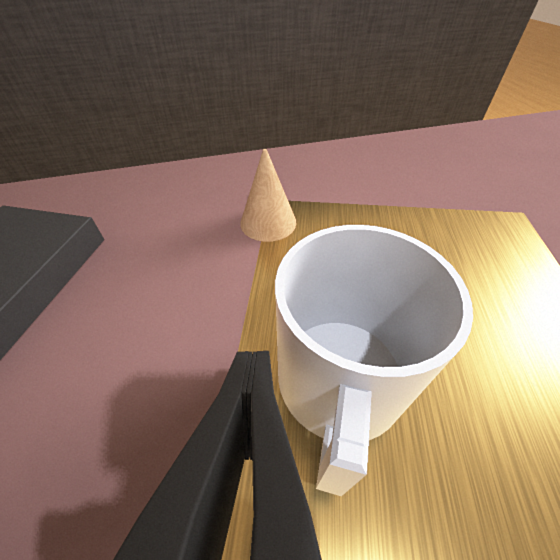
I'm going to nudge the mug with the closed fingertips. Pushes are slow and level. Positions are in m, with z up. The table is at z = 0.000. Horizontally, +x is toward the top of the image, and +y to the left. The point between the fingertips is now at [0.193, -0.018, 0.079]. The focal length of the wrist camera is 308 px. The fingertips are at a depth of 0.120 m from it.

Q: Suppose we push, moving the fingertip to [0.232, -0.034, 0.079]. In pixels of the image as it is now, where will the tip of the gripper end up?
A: [292, 299]

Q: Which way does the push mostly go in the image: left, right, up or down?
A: up

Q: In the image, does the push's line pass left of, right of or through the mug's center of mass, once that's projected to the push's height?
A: Left of it

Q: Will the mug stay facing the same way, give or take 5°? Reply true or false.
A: false

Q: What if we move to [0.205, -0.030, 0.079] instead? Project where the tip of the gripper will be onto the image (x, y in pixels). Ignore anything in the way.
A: [285, 349]

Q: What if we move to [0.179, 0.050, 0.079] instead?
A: [66, 414]

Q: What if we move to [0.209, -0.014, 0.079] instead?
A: [246, 340]

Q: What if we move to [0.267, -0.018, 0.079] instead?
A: [261, 247]

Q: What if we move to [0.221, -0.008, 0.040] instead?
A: [244, 357]

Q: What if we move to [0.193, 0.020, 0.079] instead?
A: [158, 379]

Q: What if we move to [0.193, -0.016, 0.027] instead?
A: [258, 419]

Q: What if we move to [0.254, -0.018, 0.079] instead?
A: [260, 265]
